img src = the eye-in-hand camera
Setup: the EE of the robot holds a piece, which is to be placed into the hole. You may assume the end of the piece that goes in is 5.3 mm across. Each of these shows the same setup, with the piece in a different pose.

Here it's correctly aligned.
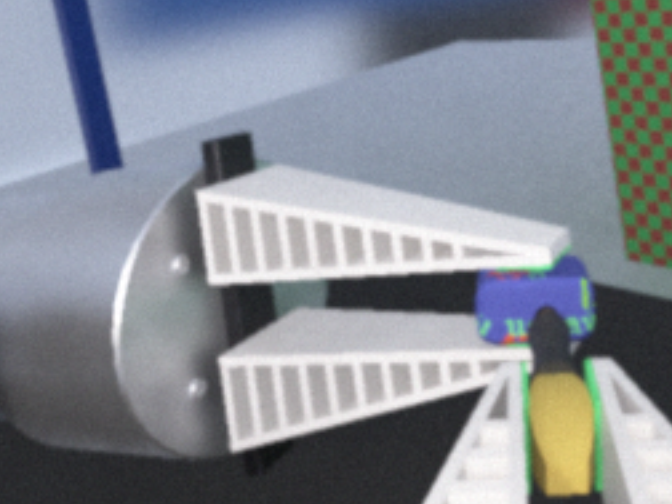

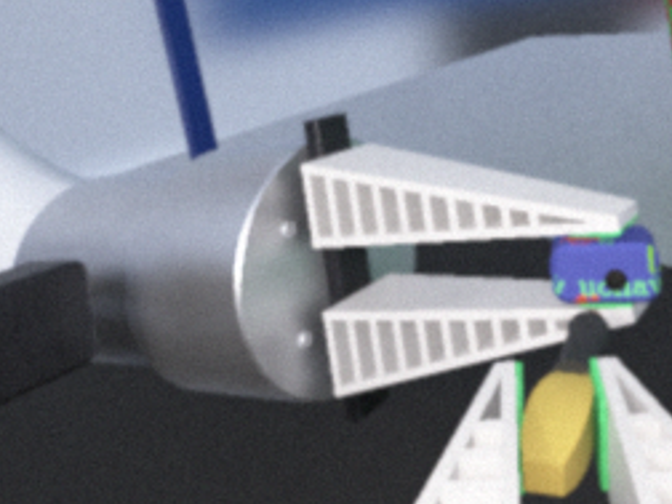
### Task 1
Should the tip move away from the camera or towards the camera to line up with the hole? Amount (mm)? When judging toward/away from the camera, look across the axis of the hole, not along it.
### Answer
towards, 1.9 mm

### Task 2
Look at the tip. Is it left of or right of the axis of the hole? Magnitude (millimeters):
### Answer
left, 6.3 mm
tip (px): [593, 319]
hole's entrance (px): [615, 280]
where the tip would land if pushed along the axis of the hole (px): [591, 289]

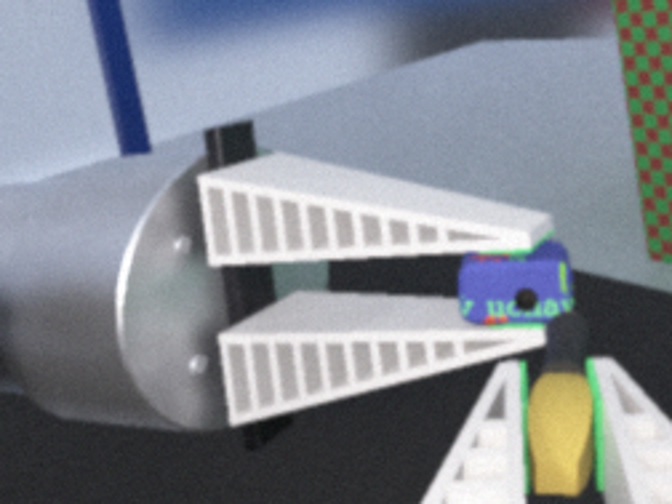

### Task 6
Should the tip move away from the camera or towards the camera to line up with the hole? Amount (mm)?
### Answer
towards, 2.4 mm

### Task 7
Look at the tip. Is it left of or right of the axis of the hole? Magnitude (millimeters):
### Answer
right, 10.0 mm
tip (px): [569, 320]
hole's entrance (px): [526, 300]
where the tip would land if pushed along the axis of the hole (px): [567, 307]
